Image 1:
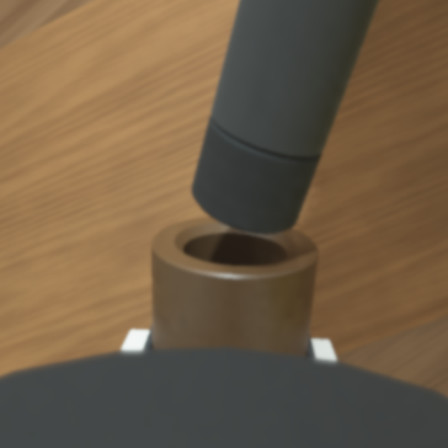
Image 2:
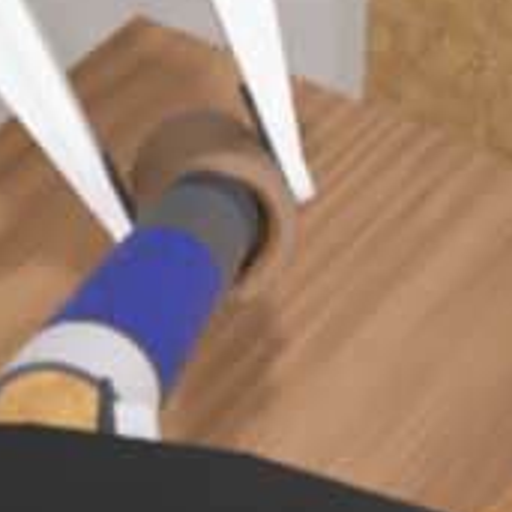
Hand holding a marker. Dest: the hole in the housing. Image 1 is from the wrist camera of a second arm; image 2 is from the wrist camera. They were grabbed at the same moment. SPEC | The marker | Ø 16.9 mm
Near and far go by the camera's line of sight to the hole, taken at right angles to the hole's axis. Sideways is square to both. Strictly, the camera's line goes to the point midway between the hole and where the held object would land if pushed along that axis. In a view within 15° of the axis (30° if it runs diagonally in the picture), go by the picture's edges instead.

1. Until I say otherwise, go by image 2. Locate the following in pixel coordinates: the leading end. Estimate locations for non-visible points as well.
(207, 219)
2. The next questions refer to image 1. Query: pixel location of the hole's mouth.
(235, 242)
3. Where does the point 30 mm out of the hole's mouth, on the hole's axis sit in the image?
(246, 47)
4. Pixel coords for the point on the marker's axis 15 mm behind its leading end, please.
(272, 114)
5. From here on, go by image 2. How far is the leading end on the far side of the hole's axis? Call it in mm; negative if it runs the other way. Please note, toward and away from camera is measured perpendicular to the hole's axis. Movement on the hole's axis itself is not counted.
-5
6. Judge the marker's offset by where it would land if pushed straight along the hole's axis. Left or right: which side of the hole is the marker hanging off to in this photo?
left
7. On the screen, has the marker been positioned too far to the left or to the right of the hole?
It has been positioned too far to the left.
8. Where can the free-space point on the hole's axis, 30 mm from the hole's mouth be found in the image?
(242, 288)
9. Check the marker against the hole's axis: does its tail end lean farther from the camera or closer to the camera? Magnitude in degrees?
7° closer
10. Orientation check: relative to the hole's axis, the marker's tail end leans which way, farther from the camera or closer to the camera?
Closer
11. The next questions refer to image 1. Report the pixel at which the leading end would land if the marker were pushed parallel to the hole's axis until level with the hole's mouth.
(240, 255)
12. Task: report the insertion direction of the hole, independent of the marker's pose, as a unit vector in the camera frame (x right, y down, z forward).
[-0.07, 0.88, 0.47]
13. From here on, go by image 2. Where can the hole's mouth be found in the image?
(220, 232)
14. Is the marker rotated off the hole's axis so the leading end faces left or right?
Right
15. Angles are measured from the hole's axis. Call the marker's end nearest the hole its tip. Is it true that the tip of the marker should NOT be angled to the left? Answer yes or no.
no
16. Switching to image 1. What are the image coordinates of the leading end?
(243, 208)
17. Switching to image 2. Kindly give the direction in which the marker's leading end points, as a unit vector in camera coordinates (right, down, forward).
[0.24, -0.36, 0.90]
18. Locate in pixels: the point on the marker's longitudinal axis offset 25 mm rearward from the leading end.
(180, 258)
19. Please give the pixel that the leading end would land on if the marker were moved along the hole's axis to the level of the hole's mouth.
(203, 206)
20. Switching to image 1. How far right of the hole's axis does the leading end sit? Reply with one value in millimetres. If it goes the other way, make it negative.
1
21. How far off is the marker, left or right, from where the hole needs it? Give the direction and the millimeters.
1 mm right
